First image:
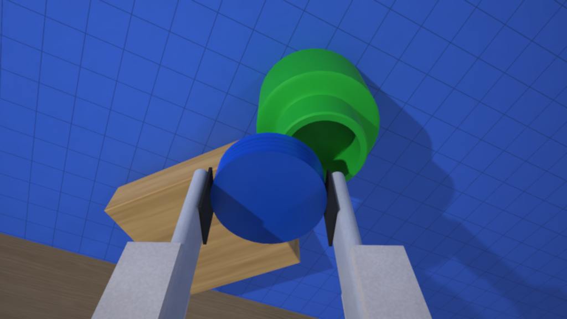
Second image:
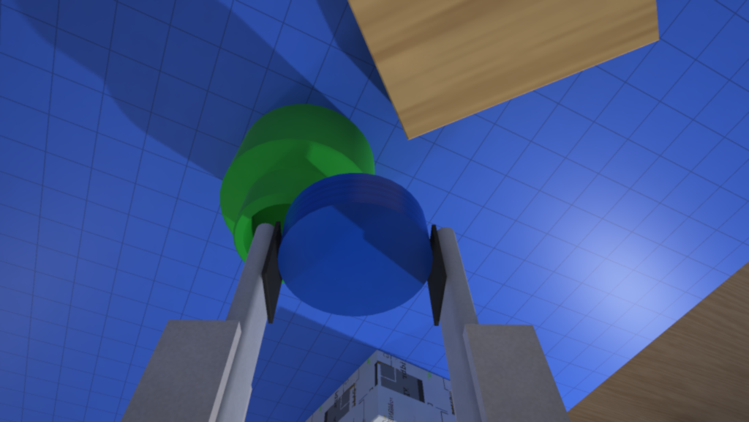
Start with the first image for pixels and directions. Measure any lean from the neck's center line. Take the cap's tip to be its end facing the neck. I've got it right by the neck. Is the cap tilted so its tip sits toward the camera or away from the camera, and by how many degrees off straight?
Tip away from the camera, 3°
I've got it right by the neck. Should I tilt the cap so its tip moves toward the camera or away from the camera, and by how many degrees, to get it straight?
Tip toward the camera, 3°
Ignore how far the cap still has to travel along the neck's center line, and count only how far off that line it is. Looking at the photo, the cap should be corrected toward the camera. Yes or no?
Yes
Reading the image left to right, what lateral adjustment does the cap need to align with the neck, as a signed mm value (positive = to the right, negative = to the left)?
+24.7 mm
